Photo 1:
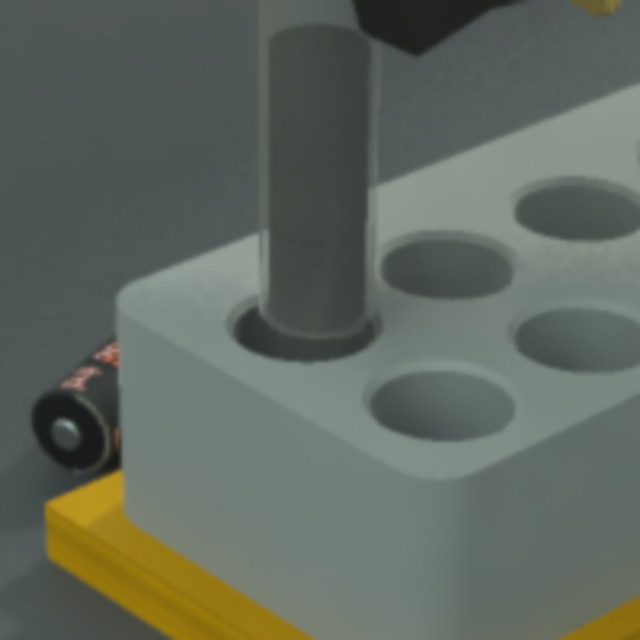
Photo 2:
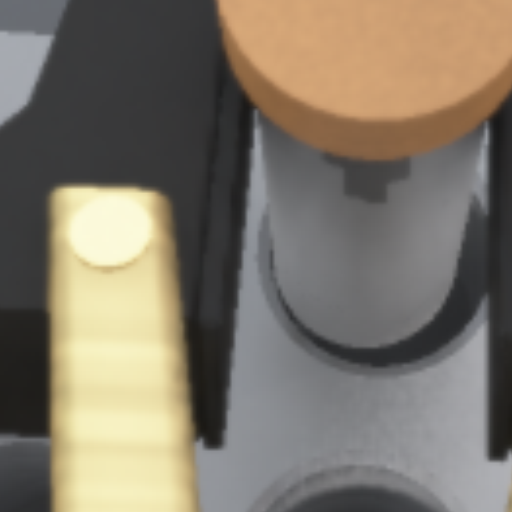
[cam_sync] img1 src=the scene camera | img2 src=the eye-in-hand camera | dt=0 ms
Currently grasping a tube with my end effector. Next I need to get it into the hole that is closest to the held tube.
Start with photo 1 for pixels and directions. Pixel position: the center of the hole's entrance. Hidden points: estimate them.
(304, 324)

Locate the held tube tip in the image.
(316, 317)

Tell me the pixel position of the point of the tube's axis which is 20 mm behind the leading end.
(318, 186)

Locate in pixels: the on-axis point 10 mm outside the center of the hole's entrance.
(304, 259)

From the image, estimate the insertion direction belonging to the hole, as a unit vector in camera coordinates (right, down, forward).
[-0.04, 0.80, 0.60]

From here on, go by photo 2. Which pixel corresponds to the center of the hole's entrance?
(381, 248)

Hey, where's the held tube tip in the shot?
(365, 257)

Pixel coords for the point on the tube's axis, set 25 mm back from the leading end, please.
(369, 180)

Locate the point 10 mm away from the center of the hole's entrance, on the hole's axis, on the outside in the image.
(383, 220)

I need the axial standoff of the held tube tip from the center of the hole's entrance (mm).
1.2

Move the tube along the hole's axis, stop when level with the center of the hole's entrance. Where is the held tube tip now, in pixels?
(365, 260)

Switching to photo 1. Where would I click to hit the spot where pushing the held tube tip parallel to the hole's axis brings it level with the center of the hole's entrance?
(316, 325)

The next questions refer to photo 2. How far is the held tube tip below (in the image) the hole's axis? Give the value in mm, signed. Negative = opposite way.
1.0

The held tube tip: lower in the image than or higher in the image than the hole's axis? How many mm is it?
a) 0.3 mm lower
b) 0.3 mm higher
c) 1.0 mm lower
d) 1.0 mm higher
c
